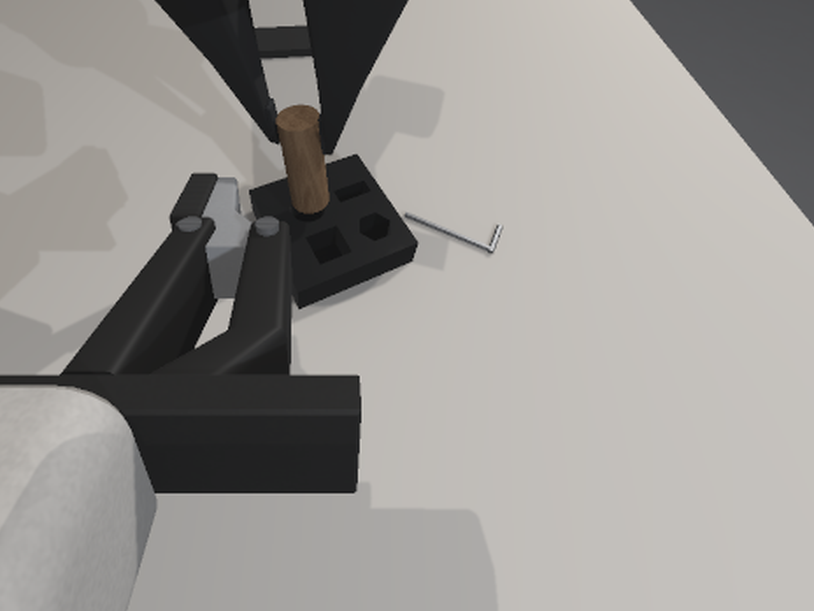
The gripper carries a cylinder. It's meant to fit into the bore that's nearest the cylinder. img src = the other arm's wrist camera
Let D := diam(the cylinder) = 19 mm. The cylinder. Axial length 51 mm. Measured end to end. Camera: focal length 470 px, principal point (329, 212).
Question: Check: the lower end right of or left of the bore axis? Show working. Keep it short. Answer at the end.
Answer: Lower end at (310, 199), bore at (307, 207)
Gap along the axis ≈ 12.1 mm
Pushed straight in, it lands at (310, 213)
Its miss has a component of 2.9 px right
Scale that way ≈ 1.88 px/mm
Offset = 2.9 / 1.88 = 1.5 mm
Answer: right

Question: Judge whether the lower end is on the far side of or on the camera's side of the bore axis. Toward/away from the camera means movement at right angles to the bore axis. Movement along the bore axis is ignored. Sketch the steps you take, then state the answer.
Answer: Lower end at (310, 199), bore at (307, 207)
Gap along the axis ≈ 12.1 mm
Pushed straight in, it lands at (310, 213)
Its miss has a component of 6.5 px towards the camera
Scale that way ≈ 1.5 px/mm
Offset = 6.5 / 1.5 = 4.3 mm
Answer: camera's side

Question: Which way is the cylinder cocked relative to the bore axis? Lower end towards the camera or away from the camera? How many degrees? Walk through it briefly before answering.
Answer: If it were straight, the cylinder would be seen about 38° from end-on
It's seen about 45° from end-on
Its tail end leans 45 - 38 = 7° away from the camera, so its lower end points towards the camera
Answer: towards, 7°

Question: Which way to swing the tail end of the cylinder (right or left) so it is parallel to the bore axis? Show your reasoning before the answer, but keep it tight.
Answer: Lower end at (310, 199)
50 mm back along its center line: (297, 119)
If it were straight, that would be at (309, 127)
The difference has a component of 11.1 px left
At about 2.34 px/mm, that's 11.1 / 2.34 = 4.7 mm
Its tail end leans asin(4.7 / 50) = 5° that way, so its lower end points right
Answer: right

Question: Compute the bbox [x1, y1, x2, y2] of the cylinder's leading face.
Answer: [292, 186, 329, 213]

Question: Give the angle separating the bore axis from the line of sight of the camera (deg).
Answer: 37°

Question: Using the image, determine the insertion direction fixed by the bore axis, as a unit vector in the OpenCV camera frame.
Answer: [-0.02, 0.59, 0.80]

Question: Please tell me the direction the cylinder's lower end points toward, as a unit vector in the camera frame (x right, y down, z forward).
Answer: [0.08, 0.68, 0.73]

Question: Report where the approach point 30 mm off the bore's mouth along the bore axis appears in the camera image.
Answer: (306, 169)

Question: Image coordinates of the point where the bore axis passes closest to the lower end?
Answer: (307, 193)
